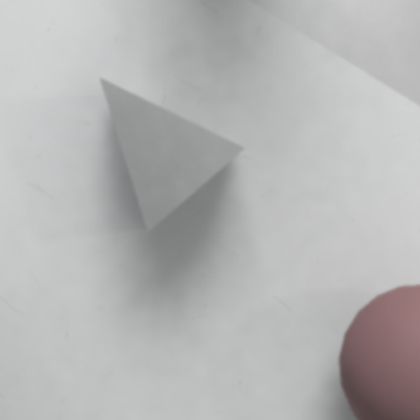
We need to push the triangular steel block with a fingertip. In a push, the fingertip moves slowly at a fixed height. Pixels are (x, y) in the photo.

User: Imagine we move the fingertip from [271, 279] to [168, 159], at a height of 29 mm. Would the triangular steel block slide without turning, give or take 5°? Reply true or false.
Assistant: true
